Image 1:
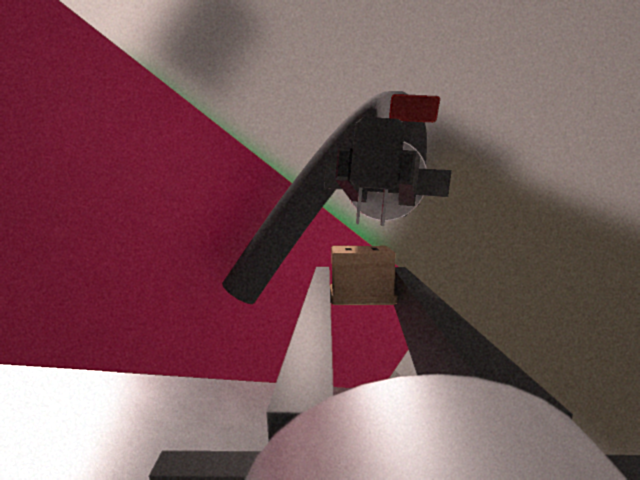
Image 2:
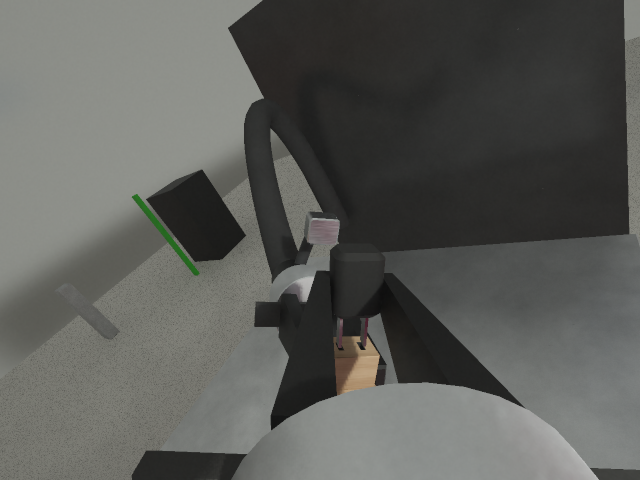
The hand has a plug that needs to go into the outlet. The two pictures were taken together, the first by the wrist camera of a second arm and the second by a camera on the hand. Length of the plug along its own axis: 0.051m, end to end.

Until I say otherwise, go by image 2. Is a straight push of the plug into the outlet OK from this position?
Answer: Not yet. Swing the plug's rear end 4 deg right and 2 deg away from the camera, pivoting on its leading end. Twist it 4 deg counterclockwise, as seen from its rear end. Move the plug 1.49 cm away from the camera. Then slide it straight in.
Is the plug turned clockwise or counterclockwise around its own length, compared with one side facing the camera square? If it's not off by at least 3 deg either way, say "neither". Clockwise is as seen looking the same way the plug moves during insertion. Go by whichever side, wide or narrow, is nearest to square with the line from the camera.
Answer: counterclockwise
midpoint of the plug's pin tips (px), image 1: (369, 224)
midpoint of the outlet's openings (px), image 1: (361, 249)
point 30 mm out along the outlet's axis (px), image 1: (362, 185)
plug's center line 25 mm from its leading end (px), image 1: (374, 175)
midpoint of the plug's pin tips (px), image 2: (350, 344)
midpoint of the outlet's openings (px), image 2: (350, 346)
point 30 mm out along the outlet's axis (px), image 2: (358, 297)
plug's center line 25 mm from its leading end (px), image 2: (353, 299)
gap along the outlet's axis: 1.03 cm
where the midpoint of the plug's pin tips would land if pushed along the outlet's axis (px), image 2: (348, 361)
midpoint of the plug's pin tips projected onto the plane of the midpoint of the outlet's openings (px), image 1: (369, 244)
